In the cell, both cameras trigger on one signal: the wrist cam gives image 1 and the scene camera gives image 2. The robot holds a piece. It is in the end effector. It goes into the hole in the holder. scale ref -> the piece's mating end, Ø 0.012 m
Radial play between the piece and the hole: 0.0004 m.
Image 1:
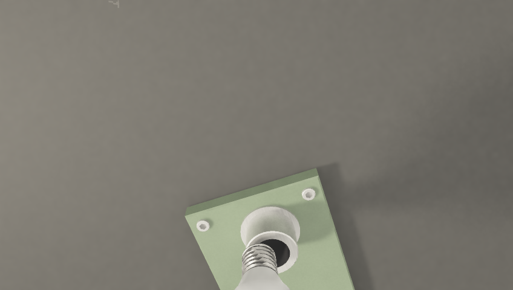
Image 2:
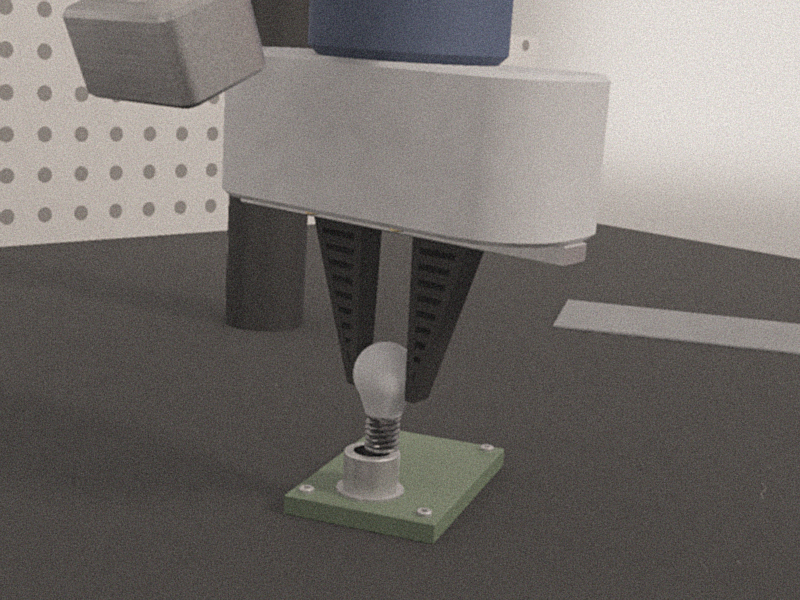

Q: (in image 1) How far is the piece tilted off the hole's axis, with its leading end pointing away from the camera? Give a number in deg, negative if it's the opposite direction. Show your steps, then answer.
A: If it were straight, the piece would be seen about 38° from end-on
It's seen about 40° from end-on
Its back end leans 40 - 38 = 2° away from the camera, so its leading end points towards the camera
Final answer: -2
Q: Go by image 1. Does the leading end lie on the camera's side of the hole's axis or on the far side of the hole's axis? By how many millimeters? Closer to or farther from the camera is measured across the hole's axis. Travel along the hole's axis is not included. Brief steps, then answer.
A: Image 1: leading end at x=258, y=256, hole at x=272, y=253
Image 2: leading end at x=381, y=448, hole at x=372, y=450
Let g be the gap along the axis, d the offset away from image 1's camera, and s the offset to the right in image 1
s ≈ -4.7 mm
In image 1 it looks 0.4 mm out along the axis: 0.62 g + 0.79 d + 0.02 s = 0.4
In image 2 it looks 1.0 mm out along the axis: 0.94 g + 0.26 d + 0.2 s = 1.0
Solving: g = 2.4 mm, d = -1.3 mm
Final answer: 1.3 mm to the camera's side
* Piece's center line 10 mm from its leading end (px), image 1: x=260, y=276
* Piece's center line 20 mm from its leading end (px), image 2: x=384, y=389
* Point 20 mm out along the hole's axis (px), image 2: x=375, y=393
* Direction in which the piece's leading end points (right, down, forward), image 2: [-0.06, 0.98, 0.17]
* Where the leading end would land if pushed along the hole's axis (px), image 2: x=381, y=454
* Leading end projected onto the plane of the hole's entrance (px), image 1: x=258, y=252
